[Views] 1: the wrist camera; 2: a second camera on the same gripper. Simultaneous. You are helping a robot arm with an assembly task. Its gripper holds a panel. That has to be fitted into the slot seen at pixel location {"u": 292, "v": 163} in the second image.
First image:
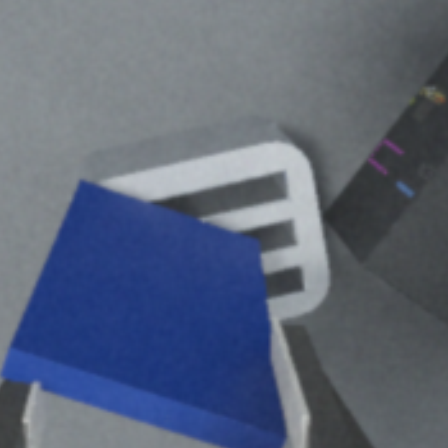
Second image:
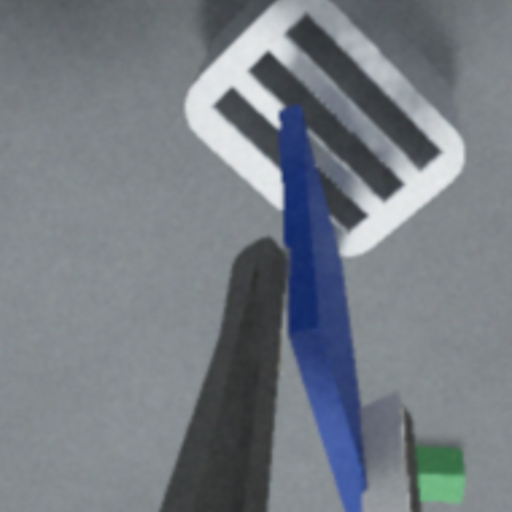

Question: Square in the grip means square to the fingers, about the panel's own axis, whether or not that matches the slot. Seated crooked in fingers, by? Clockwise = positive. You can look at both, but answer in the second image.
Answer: +20°
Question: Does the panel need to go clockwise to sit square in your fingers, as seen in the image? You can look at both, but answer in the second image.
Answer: No
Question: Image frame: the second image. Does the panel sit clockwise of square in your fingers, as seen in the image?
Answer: Yes
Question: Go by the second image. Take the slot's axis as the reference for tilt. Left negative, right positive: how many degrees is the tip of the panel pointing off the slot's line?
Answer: -6°
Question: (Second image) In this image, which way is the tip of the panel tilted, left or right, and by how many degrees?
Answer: Left, 6 degrees
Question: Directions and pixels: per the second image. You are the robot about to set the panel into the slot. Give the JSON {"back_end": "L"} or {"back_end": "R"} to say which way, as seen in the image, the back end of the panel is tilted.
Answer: {"back_end": "R"}
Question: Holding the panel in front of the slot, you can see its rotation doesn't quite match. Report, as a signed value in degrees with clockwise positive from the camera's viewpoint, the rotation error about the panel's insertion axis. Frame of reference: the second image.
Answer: +32 degrees
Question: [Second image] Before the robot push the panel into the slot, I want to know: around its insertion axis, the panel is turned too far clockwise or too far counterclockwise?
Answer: Too far clockwise
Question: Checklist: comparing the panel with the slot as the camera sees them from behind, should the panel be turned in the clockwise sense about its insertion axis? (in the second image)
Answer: No
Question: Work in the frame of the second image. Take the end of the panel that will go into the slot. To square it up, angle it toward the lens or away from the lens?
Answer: Away from the lens
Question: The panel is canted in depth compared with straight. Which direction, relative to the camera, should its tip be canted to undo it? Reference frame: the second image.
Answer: Away from the camera
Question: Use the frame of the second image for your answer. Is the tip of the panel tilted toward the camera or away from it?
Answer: toward
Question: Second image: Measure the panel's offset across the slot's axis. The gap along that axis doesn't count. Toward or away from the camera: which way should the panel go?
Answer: Toward the camera
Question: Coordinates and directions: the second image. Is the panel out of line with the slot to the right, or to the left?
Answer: right
